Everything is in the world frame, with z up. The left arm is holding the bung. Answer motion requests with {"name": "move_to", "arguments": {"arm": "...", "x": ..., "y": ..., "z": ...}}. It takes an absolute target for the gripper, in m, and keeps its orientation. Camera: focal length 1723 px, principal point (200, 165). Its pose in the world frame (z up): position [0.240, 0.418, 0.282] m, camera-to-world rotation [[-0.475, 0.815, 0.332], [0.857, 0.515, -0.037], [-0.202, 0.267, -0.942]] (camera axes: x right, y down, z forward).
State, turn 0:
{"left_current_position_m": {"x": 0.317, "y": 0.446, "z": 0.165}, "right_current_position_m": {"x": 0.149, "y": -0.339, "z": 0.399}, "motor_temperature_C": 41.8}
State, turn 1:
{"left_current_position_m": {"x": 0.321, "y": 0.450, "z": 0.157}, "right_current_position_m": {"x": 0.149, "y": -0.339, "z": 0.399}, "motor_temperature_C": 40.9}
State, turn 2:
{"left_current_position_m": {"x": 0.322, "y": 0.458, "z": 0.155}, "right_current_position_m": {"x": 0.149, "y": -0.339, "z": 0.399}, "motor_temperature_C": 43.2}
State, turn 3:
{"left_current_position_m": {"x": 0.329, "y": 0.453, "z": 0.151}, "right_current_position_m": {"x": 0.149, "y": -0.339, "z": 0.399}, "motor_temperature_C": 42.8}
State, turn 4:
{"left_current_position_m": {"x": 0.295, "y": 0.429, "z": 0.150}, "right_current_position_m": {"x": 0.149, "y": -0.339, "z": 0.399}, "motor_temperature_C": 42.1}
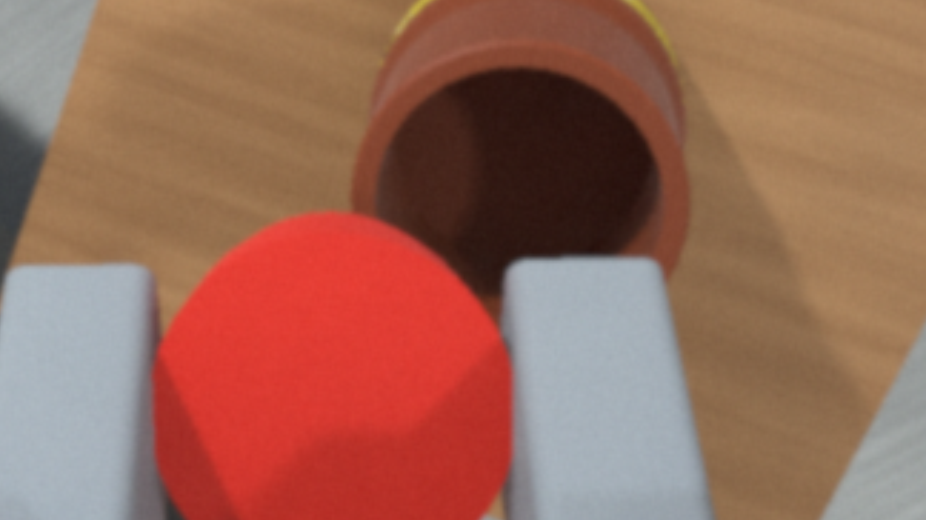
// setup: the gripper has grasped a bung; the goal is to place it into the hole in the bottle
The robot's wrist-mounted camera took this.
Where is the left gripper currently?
{"x": 0.295, "y": 0.429, "z": 0.150}
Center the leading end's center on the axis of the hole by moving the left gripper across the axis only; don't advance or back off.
{"name": "move_to", "arguments": {"arm": "left", "x": 0.280, "y": 0.439, "z": 0.150}}
